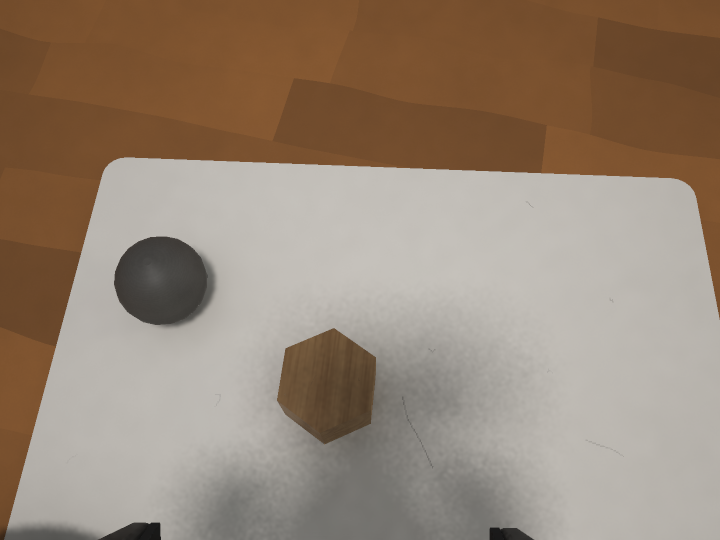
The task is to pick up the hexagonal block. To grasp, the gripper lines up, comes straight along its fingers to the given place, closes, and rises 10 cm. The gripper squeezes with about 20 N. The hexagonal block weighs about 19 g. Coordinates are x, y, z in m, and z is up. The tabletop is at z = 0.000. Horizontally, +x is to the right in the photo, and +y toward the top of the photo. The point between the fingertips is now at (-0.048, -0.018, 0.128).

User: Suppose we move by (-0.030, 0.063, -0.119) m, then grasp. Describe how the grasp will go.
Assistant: A finger hits the hexagonal block on the way in.

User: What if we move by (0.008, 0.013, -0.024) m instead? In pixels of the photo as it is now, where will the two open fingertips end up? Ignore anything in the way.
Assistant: (227, 482) and (500, 485)

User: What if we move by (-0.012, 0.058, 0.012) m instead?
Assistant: (125, 259) and (421, 261)

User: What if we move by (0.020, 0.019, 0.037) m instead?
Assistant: (224, 404) and (632, 408)

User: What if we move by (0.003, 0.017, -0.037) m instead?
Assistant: (220, 471) and (471, 474)
